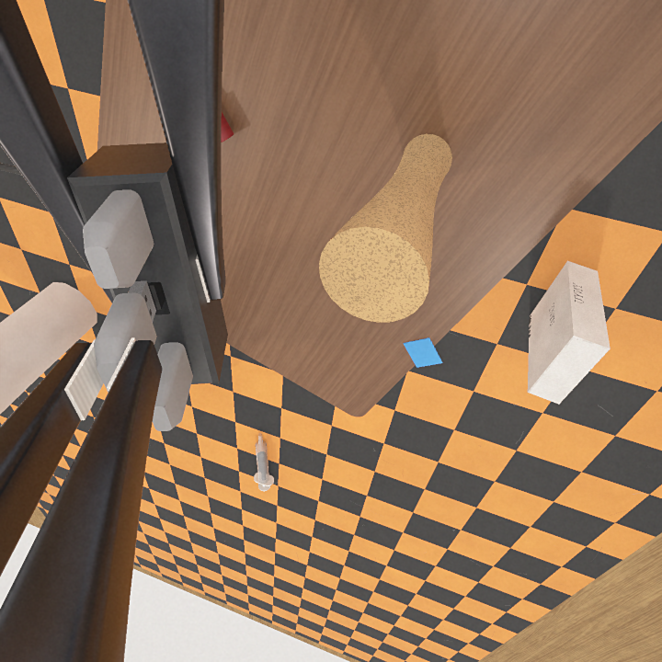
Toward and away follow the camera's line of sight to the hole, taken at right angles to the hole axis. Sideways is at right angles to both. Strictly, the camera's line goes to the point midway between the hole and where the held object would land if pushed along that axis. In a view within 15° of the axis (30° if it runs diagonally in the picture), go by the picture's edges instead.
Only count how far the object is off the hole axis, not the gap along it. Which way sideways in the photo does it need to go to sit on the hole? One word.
right
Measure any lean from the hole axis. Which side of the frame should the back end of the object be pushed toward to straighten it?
Left
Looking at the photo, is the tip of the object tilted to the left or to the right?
To the left.
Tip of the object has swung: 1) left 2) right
1
